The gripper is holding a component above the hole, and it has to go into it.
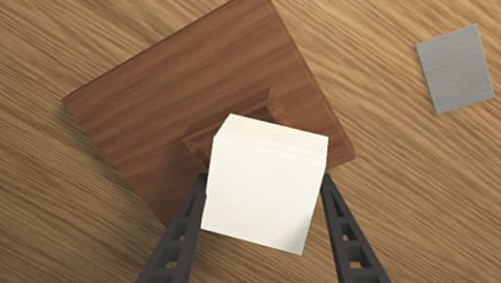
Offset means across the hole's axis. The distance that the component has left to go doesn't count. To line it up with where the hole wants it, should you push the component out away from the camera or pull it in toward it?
Push out
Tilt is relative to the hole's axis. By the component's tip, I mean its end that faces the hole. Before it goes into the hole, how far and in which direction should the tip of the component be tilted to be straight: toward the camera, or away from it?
4.9° toward the camera
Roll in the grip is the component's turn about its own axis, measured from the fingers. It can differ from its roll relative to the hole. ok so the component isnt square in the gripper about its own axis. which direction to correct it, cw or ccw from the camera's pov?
ccw
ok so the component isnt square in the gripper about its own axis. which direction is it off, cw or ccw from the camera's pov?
cw
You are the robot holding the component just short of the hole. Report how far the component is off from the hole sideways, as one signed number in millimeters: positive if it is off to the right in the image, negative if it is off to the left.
+9.0 mm
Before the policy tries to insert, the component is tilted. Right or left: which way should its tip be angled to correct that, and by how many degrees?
Left, 3.7 degrees
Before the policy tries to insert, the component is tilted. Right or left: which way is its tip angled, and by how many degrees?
Right, 3.7 degrees
